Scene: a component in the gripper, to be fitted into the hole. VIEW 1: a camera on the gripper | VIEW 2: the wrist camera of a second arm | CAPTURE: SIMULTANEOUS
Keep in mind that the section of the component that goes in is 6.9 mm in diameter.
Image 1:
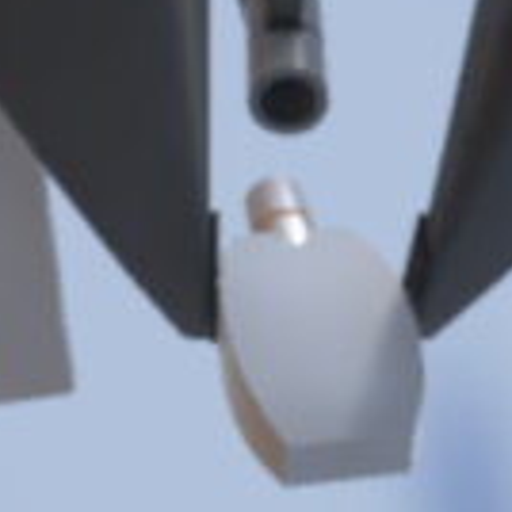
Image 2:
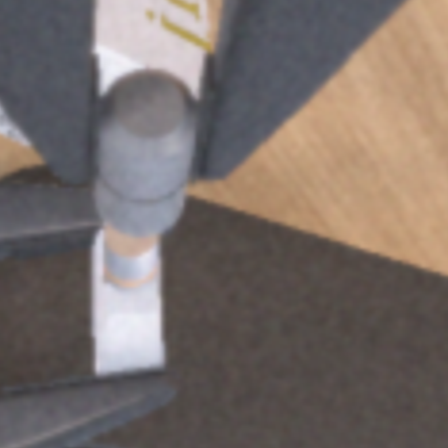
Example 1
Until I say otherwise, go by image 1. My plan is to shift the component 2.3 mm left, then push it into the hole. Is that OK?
No. That move goes the wrong way. Swing the component's rear end 9° left, pivoting on its leading end. Shift the component 2.3 mm right. Then push it straight in.
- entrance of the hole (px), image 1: (288, 102)
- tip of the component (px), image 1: (273, 199)
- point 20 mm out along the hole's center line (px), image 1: (293, 202)
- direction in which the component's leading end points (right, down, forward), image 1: [-0.14, -0.63, 0.76]
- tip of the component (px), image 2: (131, 234)
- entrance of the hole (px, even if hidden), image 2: (139, 194)
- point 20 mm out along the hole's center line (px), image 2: (132, 253)
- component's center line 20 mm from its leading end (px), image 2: (127, 307)
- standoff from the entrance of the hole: 19.4 mm
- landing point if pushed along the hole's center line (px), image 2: (138, 175)
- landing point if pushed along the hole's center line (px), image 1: (269, 101)
